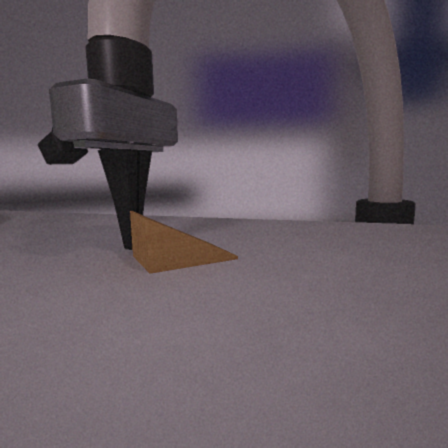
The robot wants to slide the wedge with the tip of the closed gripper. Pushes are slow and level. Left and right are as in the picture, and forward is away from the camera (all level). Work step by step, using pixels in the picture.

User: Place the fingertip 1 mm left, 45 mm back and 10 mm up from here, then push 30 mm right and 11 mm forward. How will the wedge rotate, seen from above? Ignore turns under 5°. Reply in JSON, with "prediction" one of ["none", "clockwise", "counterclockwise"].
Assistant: Center of mass: (171, 243)
Path: (116, 249) to (155, 245)
The line of the push goes through the center of mass.
That leaves almost no lever to turn it.
Answer: {"prediction": "none"}
